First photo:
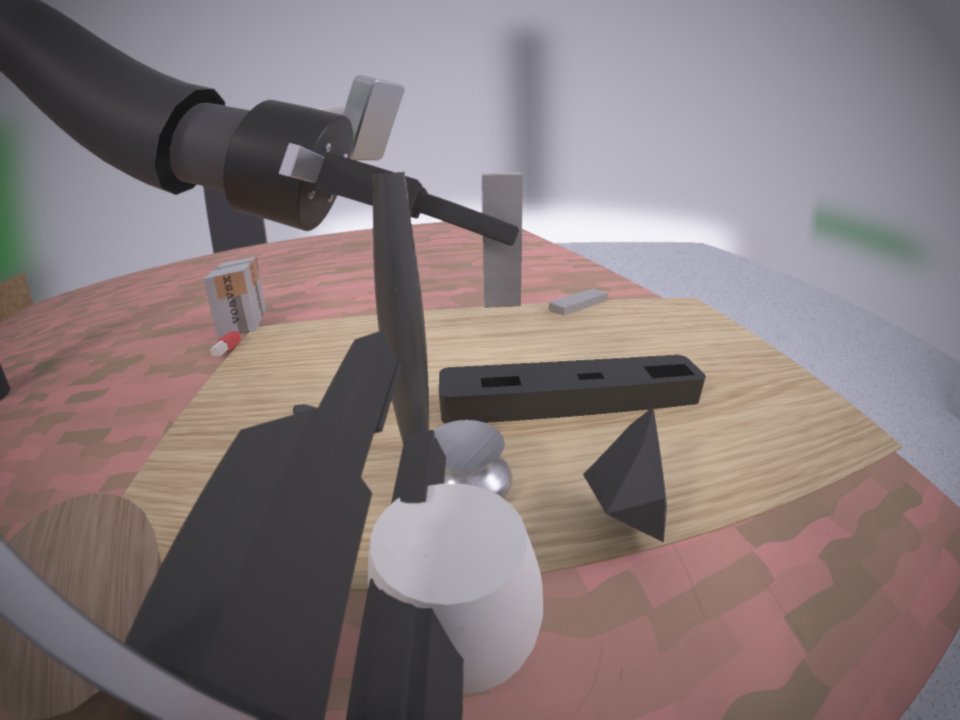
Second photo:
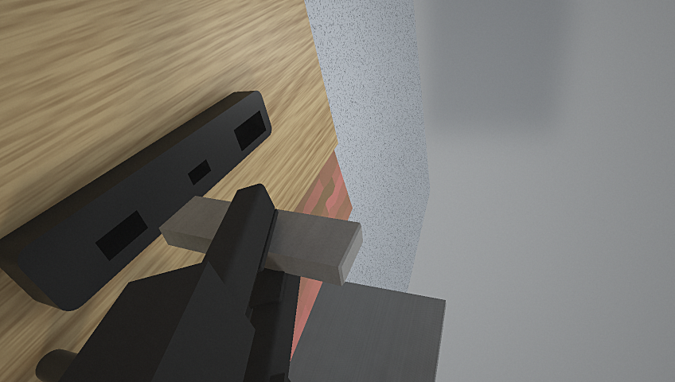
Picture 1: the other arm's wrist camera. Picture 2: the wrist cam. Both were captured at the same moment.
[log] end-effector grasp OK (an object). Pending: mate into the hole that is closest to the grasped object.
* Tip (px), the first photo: (501, 304)
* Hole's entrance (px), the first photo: (500, 381)
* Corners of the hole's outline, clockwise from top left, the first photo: (480, 377), (518, 375), (521, 385), (481, 387)
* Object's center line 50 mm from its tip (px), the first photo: (501, 221)
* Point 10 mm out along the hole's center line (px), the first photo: (500, 367)
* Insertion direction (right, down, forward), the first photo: [0.02, 0.89, 0.45]
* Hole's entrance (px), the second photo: (123, 234)
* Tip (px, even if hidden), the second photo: (180, 219)
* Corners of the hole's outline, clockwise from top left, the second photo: (94, 242), (136, 210), (148, 227), (109, 261)
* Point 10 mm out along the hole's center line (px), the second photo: (137, 237)
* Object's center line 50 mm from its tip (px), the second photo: (283, 239)
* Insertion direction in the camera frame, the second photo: [-0.91, -0.06, 0.40]
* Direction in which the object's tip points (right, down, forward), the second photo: [-0.92, -0.12, 0.36]
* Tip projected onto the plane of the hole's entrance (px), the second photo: (111, 209)
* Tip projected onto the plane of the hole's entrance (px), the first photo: (501, 370)

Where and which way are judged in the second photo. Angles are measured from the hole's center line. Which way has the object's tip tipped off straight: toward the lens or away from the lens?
Toward the lens, by 3°.

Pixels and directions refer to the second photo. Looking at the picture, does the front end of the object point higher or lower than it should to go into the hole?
higher

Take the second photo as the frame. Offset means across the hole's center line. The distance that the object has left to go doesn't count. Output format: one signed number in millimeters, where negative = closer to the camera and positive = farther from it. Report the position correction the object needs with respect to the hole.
9

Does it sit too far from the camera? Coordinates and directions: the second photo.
No.

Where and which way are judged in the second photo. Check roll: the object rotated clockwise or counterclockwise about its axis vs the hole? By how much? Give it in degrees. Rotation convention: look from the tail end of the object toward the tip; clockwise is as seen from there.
0°

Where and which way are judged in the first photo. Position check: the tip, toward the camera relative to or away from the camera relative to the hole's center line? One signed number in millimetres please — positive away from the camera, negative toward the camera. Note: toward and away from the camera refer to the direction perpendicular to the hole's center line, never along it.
14

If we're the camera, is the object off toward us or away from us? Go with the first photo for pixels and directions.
away from us
